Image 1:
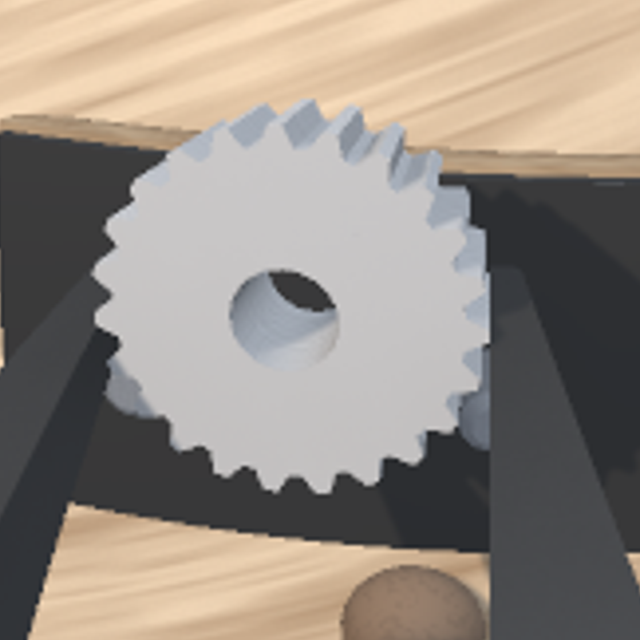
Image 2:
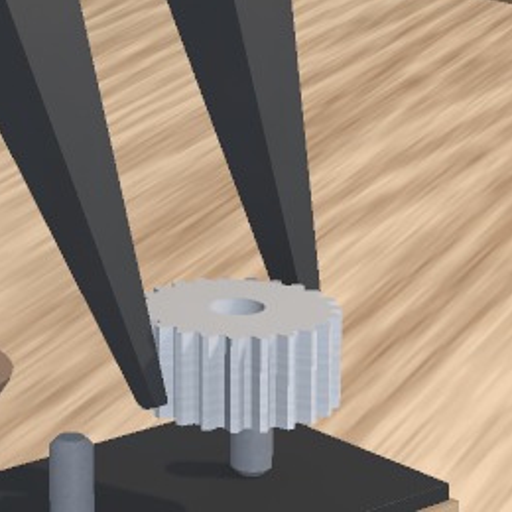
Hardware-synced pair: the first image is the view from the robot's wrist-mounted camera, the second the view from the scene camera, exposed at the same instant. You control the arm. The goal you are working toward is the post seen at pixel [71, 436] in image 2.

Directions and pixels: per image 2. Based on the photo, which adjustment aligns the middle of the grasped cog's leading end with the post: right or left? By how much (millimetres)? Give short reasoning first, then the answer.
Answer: Leading end at (236, 395), post at (71, 436)
Gap along the axis ≈ 13.3 mm
Pushed straight on, it lands at (236, 449)
Its miss has a component of 164.8 px right
Scale that way ≈ 4.18 px/mm
Offset = 164.8 / 4.18 = 39.4 mm
=> 39.4 mm left

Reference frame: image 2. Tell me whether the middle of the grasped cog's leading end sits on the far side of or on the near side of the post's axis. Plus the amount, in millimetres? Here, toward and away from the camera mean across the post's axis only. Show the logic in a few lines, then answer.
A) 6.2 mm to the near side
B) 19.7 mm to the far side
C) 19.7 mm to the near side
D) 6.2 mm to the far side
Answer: Image 2: leading end at (236, 395), post at (71, 436)
Image 1: leading end at (314, 267), post at (492, 427)
Let g be the gap along the axis, d the offset away from image 2's camera, and s the offset to the right in image 2
s ≈ 39.4 mm
In image 2 it looks 9.6 mm out along the axis: 0.93 g + 0.36 d - 0.01 s = 9.6
In image 1 it looks -24.5 mm across the axis (right is positive): -0.69 d - 0.73 s = -24.5
Solving: g = 13.1 mm, d = -6.2 mm
=> A
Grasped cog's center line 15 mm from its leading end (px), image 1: (294, 302)
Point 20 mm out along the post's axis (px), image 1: (493, 488)
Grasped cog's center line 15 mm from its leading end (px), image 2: (236, 335)
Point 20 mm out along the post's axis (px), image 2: (70, 357)
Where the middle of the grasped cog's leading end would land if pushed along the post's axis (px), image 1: (328, 242)
